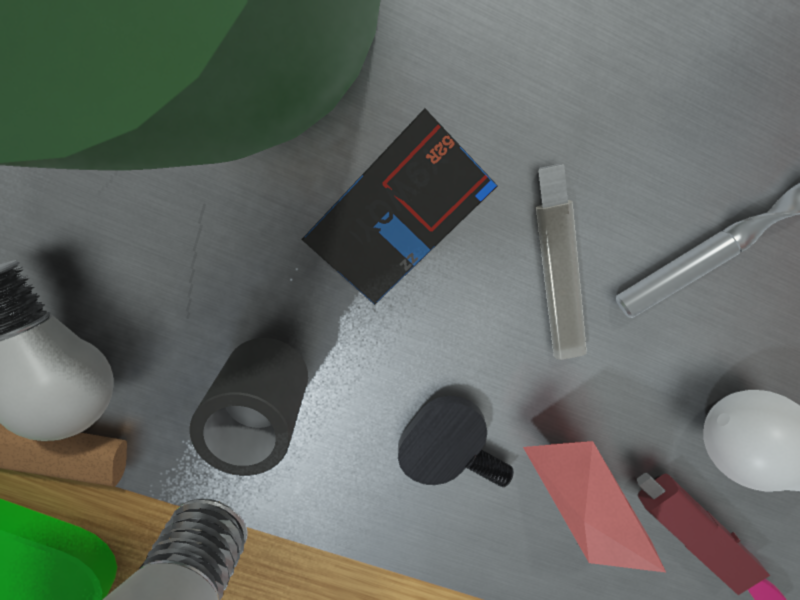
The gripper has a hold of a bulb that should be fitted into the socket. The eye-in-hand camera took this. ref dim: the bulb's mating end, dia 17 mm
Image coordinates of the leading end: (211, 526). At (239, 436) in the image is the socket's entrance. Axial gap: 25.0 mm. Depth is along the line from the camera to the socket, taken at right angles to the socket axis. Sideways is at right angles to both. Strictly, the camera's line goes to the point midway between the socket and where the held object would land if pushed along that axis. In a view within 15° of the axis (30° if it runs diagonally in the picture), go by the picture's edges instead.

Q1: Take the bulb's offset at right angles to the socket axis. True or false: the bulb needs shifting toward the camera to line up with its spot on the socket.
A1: True

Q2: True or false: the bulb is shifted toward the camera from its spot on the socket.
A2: False
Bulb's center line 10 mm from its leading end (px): (190, 565)
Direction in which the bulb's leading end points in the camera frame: [0.08, -0.38, 0.92]
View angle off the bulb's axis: 50 deg
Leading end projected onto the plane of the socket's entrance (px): (241, 453)
